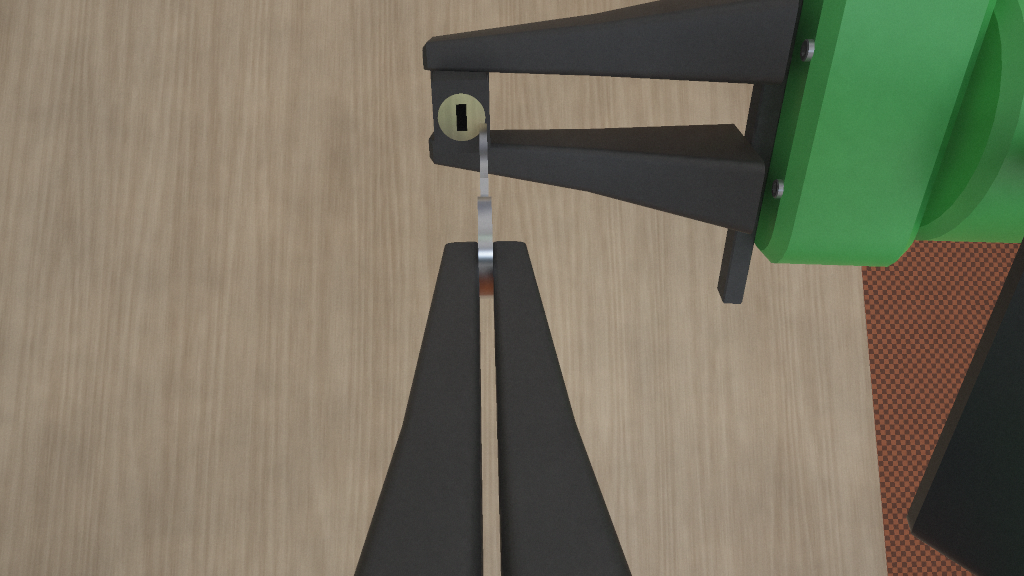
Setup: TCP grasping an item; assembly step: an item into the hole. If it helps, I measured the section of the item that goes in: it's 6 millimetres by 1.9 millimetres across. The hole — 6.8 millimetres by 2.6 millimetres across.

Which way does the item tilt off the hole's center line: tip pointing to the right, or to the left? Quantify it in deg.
Right, 3 degrees
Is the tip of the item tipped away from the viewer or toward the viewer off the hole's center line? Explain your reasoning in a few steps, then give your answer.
Tip at (483, 126)
50 mm back along its center line: (486, 275)
If it were straight, that would be at (493, 200)
The difference has a component of 81.2 px away from the viewer
At about 4.58 px/mm, that's 81.2 / 4.58 = 17.7 mm
Its back end leans asin(17.7 / 50) = 21° that way, so its tip points toward the viewer
Final answer: Toward
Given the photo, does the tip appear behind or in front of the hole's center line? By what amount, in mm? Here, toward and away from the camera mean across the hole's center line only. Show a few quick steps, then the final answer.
Tip at (483, 126), hole at (461, 117)
Gap along the axis ≈ 0.5 mm
Pushed straight in, it lands at (483, 125)
Its miss has a component of 9.9 px away from the viewer
Scale that way ≈ 3.91 px/mm
Offset = 9.9 / 3.91 = 2.5 mm
Final answer: Behind, 2.5 mm
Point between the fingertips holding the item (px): (485, 255)
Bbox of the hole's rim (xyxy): [455, 104, 467, 131]
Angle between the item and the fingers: 0 degrees
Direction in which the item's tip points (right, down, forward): [-0.04, -0.77, 0.63]
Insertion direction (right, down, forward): [-0.08, -0.50, 0.86]
